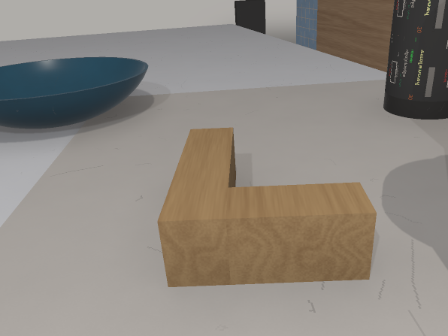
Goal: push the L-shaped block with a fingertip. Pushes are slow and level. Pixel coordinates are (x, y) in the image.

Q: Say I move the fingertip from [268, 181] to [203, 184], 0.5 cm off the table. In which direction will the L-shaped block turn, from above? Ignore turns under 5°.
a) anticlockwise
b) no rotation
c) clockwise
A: a
